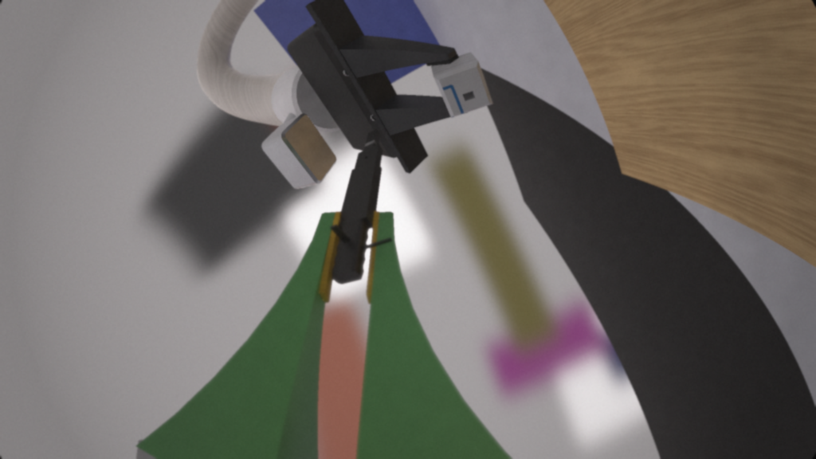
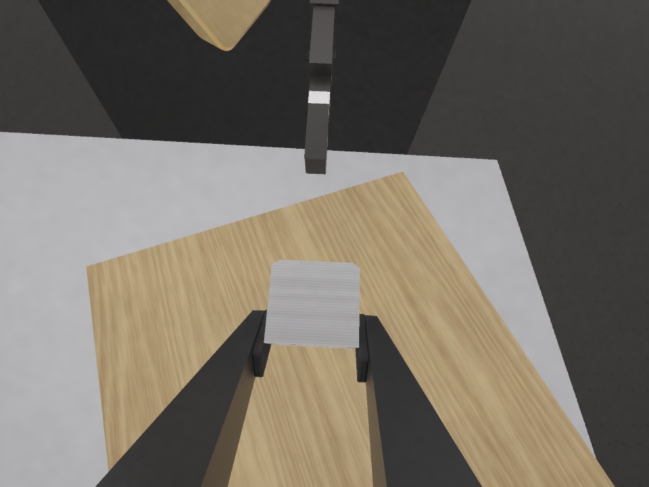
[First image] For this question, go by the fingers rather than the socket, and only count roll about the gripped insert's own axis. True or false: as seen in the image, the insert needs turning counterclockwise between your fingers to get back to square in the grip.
False
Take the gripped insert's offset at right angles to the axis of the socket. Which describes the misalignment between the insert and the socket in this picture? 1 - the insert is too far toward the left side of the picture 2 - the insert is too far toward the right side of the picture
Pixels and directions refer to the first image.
1
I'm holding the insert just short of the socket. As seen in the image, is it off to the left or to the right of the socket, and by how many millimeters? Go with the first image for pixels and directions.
To the left, 39 mm
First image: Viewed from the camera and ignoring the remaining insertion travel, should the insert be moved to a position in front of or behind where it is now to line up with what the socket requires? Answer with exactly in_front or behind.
in_front
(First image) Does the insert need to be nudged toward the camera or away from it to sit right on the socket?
Toward it
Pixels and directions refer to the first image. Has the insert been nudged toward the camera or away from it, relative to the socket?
Away from it
